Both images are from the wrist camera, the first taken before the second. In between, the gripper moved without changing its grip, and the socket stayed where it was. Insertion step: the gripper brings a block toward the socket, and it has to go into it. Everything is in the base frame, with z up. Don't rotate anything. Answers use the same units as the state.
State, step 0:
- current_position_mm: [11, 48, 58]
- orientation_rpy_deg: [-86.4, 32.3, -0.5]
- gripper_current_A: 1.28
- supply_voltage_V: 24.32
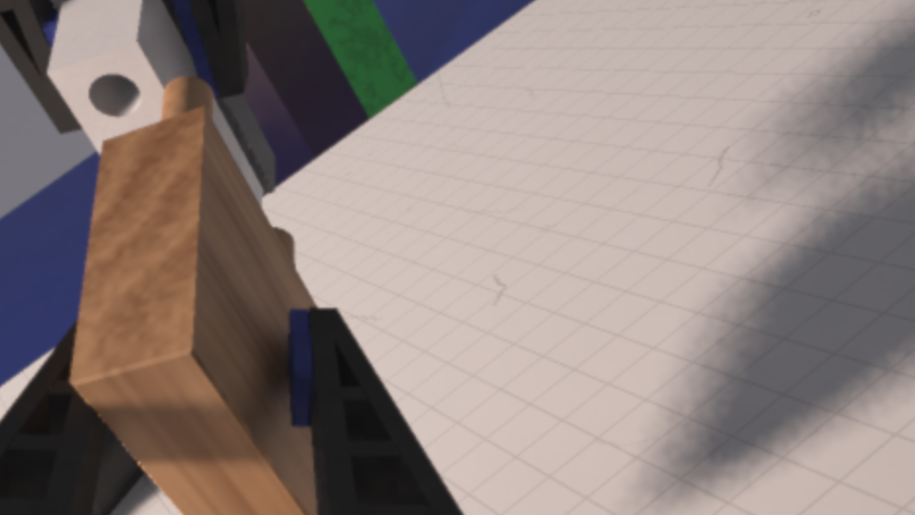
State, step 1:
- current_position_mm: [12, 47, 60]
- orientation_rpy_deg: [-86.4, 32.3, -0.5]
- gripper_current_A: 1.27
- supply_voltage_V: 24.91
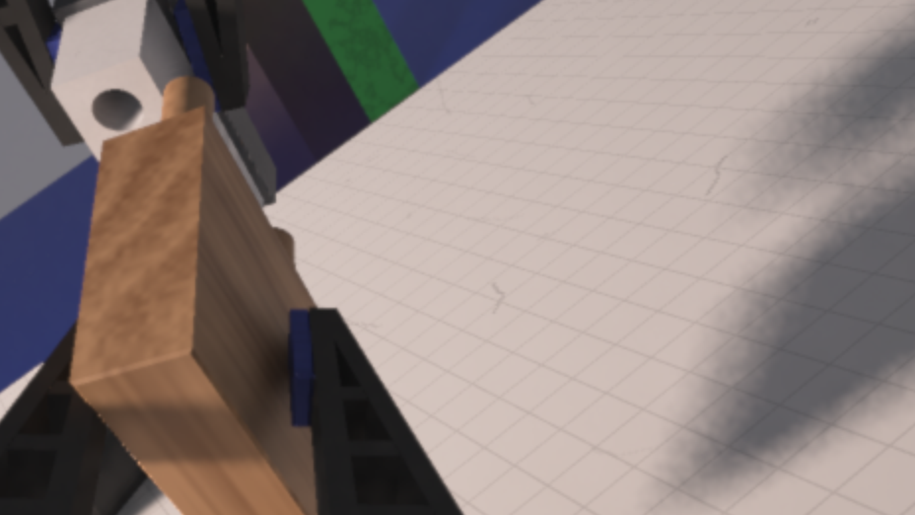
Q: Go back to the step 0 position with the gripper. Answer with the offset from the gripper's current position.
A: [-1, 1, -2]

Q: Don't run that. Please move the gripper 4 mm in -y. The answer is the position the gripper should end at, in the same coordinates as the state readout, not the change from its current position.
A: [12, 43, 60]
